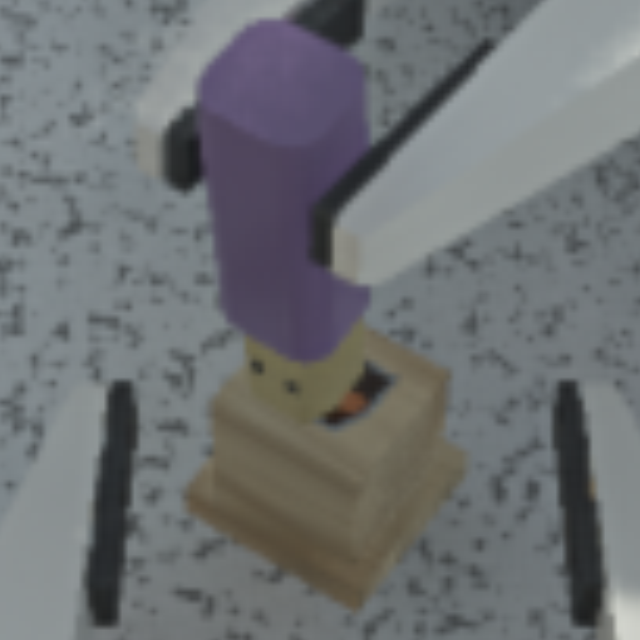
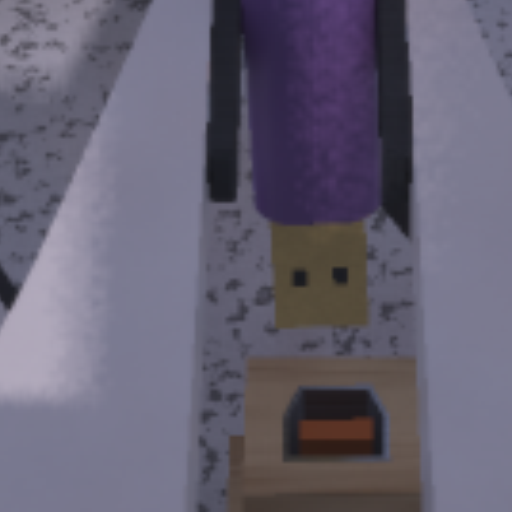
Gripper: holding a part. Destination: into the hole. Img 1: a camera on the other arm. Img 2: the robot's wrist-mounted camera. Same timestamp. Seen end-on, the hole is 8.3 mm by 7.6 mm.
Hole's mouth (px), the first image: [331, 385]
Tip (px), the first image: [301, 380]
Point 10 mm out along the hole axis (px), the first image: [335, 313]
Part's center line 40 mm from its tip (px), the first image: [280, 82]
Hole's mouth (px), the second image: [335, 423]
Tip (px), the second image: [322, 302]
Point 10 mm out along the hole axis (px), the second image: [335, 345]
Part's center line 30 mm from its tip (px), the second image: [309, 10]
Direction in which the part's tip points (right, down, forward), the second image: [0.04, 0.86, 0.51]
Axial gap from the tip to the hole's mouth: 8.3 mm
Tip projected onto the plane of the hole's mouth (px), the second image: [323, 366]
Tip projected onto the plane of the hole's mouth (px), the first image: [300, 438]

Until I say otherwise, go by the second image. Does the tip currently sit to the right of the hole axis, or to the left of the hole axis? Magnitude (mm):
Left, 1.1 mm

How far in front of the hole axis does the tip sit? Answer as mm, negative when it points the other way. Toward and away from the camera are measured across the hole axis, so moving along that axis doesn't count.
-6.6

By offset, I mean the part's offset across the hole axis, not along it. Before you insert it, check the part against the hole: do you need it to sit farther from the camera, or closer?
Closer

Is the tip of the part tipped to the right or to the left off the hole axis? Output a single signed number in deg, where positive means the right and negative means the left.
1

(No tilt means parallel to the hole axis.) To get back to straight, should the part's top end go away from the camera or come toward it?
Toward

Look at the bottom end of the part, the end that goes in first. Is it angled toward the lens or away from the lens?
toward

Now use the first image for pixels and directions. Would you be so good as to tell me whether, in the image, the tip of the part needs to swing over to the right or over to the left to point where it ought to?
It needs to swing 3° over to the left.

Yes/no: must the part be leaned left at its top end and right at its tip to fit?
no
